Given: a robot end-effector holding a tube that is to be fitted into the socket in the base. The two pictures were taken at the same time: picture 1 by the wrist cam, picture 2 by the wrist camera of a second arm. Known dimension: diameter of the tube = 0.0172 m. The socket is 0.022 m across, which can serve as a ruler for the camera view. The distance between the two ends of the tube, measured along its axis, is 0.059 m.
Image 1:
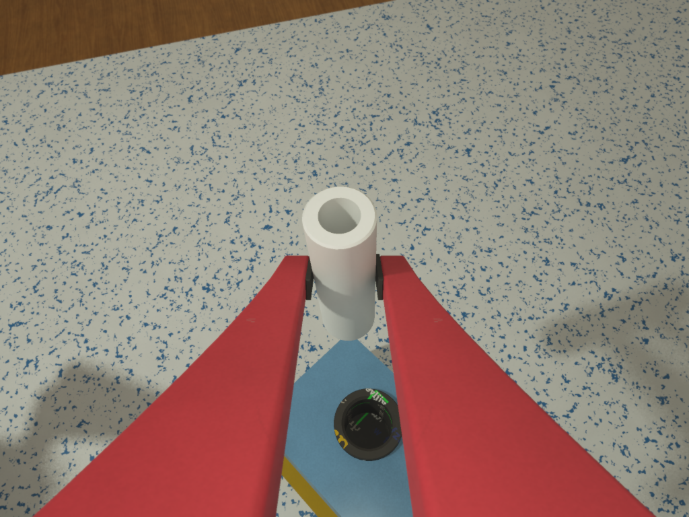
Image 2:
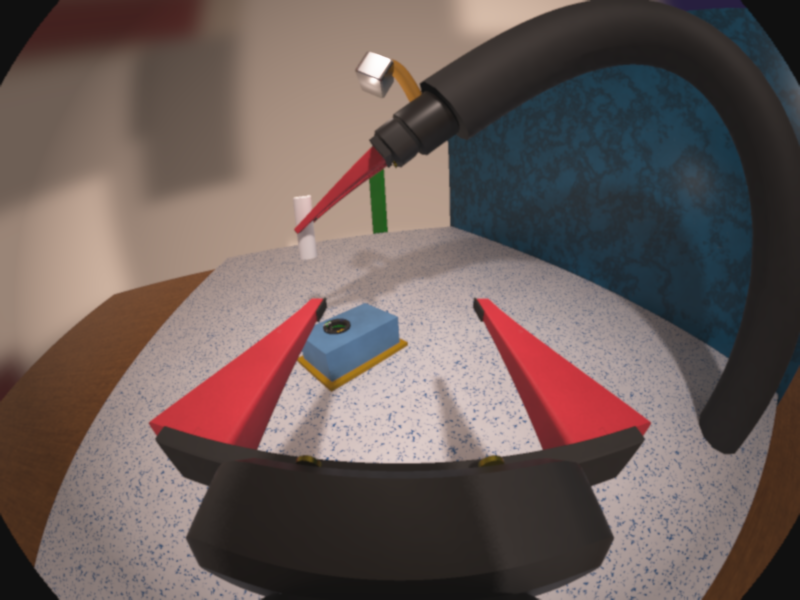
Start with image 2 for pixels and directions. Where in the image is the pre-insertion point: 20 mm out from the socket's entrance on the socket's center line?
[333, 308]
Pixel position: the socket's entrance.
[336, 324]
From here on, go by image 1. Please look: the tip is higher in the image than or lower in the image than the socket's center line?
higher
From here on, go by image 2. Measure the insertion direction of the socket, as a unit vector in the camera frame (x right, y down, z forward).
[0.05, 0.91, 0.41]
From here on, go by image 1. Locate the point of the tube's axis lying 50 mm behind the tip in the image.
[341, 236]
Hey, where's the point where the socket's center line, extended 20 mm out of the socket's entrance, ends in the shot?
[369, 411]
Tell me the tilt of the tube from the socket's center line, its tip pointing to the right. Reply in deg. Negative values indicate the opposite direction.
1
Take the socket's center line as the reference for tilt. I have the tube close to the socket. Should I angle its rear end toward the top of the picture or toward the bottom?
Top
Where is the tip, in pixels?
[348, 315]
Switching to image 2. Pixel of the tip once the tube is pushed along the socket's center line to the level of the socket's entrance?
[321, 329]
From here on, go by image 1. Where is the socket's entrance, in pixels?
[368, 422]
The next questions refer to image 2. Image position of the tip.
[308, 256]
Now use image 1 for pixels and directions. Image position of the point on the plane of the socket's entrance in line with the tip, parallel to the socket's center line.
[350, 388]
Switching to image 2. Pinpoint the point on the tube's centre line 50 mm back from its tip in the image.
[302, 206]
